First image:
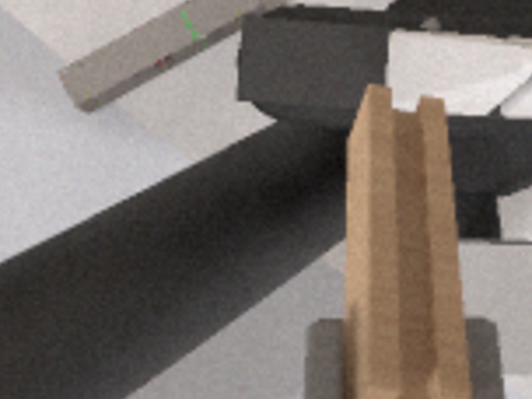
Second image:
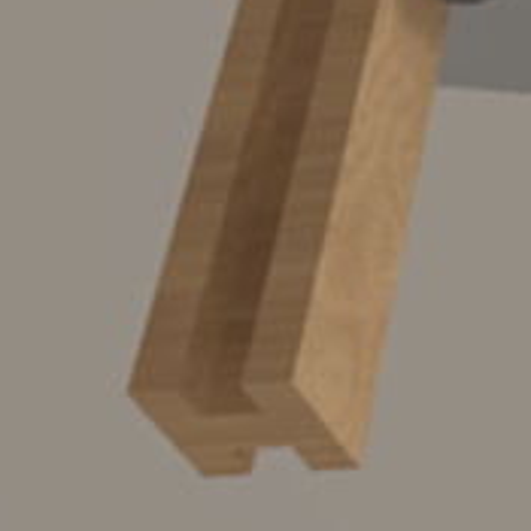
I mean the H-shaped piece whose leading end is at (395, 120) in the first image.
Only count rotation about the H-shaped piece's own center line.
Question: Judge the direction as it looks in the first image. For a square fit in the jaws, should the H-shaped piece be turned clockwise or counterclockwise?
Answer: Counterclockwise
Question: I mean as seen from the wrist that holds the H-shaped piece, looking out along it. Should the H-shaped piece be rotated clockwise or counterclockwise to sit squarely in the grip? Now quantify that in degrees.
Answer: Counterclockwise, 15°
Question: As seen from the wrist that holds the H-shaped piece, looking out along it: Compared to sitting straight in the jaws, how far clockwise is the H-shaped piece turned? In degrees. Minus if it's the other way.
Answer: 15
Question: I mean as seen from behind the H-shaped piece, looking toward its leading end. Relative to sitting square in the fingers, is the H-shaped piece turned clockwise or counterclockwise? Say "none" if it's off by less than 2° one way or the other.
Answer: Clockwise
